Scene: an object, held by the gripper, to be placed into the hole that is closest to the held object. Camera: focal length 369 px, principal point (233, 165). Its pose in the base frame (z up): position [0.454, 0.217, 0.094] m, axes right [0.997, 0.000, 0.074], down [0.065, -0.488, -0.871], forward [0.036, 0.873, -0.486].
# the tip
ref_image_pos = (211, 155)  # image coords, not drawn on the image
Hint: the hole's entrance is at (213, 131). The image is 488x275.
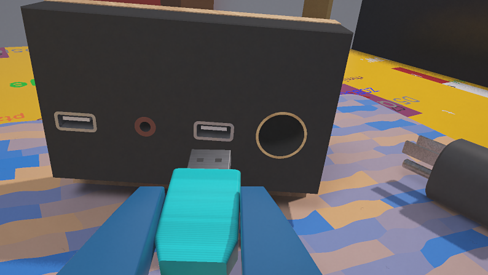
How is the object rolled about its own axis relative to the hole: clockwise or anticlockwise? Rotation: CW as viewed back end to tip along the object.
anticlockwise
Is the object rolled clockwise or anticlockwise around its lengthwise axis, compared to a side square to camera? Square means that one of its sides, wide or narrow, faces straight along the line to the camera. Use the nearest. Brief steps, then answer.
Across its tip, its midline runs from (191, 154) to (230, 155)
Square to the camera, that would run from (191, 152) to (230, 158)
So it's rolled about 9° anticlockwise
=> anticlockwise
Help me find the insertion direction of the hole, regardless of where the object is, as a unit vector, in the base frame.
[0.00, 1.00, 0.00]
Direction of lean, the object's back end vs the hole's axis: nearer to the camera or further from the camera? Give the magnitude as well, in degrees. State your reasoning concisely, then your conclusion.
If it were straight, the object would be seen about 28° from end-on
It's seen about 35° from end-on
Its back end leans 35 - 28 = 7° further from the camera, so its tip points nearer to the camera
=> 7 degrees further
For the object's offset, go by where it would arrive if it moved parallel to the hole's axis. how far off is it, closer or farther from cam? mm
closer, 3.5 mm
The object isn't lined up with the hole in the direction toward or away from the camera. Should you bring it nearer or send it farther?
Farther
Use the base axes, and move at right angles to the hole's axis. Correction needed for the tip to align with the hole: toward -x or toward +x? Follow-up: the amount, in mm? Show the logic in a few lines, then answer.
Move to the right ≈ -0.1 mm, along [1.00, 0.00, -0.06]
Move further from the camera ≈ 3.5 mm, along [-0.06, 0.00, -1.00]
x: -0.1 × 1.0 + 3.5 × -0.06 = -0.3 mm
=> 0.3 mm -x
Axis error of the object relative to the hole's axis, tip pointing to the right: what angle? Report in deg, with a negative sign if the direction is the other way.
1
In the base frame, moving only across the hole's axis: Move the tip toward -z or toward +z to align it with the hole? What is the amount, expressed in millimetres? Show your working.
Move to the right ≈ -0.1 mm, along [1.00, 0.00, -0.06]
Move further from the camera ≈ 3.5 mm, along [-0.06, 0.00, -1.00]
z: -0.1 × -0.06 + 3.5 × -1.0 = -3.5 mm
=> 3.5 mm -z
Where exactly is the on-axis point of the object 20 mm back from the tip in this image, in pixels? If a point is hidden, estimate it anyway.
(204, 198)
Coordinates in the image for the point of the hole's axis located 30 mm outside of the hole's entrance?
(208, 172)
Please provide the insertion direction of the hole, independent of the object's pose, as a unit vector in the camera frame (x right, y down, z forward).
[0.00, -0.49, 0.87]
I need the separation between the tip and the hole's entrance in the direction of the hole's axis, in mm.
25.6
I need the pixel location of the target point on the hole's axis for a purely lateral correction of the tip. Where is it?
(209, 165)
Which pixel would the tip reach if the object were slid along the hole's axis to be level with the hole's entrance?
(215, 122)
